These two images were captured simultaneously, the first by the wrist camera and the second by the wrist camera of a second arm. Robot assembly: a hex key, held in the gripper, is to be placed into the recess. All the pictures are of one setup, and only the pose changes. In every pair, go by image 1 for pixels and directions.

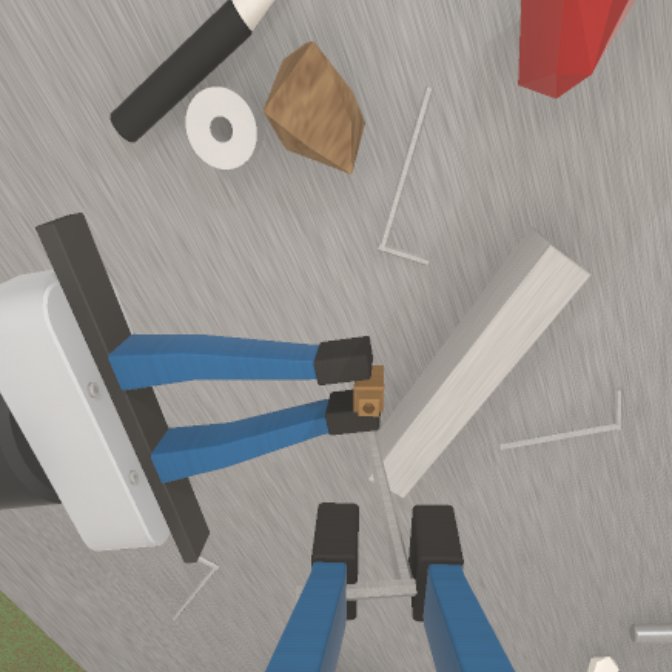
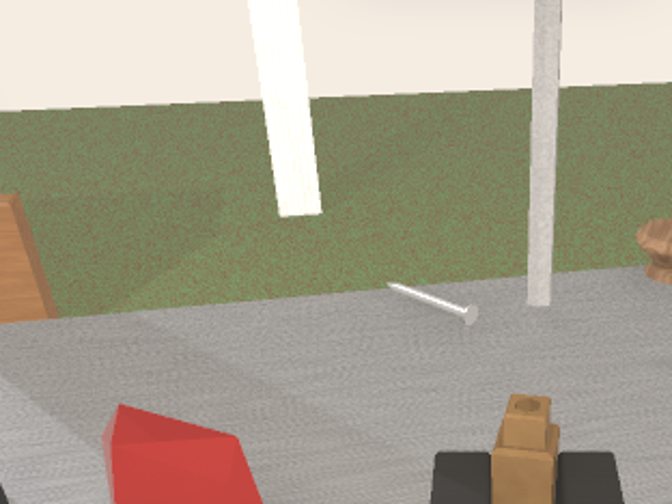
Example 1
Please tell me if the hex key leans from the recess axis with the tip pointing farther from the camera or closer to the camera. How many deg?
Farther, 1°
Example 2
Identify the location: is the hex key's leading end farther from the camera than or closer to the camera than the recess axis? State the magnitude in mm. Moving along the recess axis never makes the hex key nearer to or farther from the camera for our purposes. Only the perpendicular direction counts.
Farther, 1 mm
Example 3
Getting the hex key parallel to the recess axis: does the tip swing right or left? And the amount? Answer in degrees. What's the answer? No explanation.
Right, 7°
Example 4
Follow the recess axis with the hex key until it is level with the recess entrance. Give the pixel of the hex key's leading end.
(370, 411)
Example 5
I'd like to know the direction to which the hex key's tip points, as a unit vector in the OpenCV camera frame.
[-0.11, -0.53, 0.84]

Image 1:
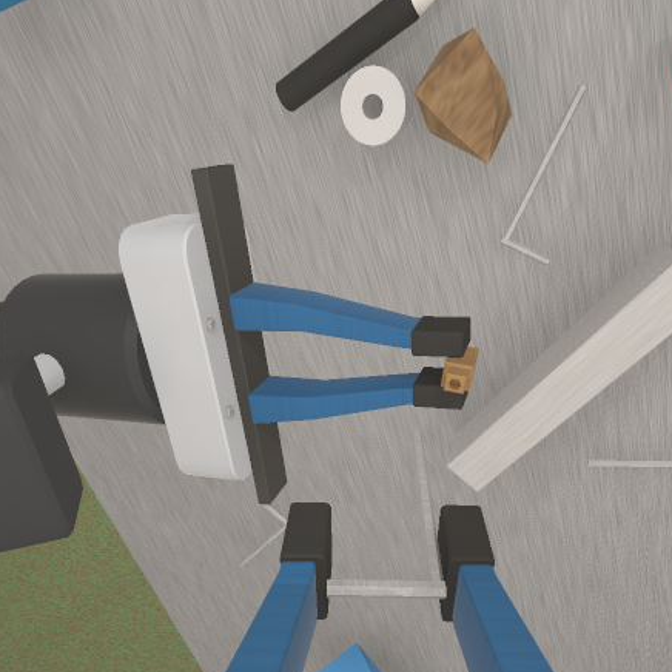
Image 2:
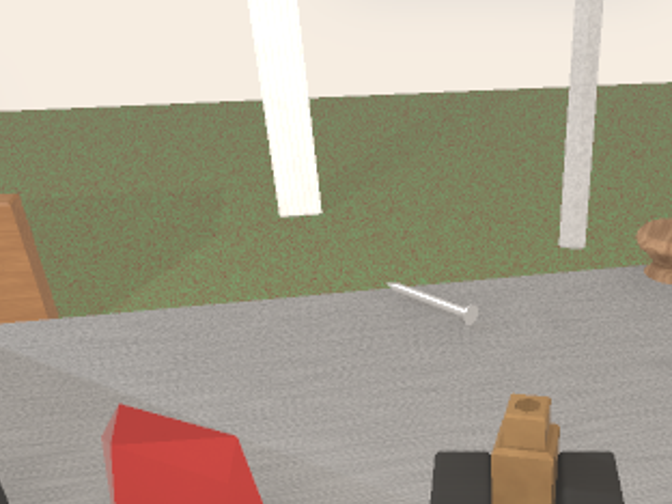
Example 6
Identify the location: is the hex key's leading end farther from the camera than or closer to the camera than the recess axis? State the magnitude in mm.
Farther, 6 mm
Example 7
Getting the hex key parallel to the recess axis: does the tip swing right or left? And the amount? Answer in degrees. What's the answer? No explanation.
Right, 14°
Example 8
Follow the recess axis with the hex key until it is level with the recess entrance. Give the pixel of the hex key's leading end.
(430, 395)
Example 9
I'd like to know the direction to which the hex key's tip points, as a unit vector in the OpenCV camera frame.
[0.01, -0.55, 0.83]
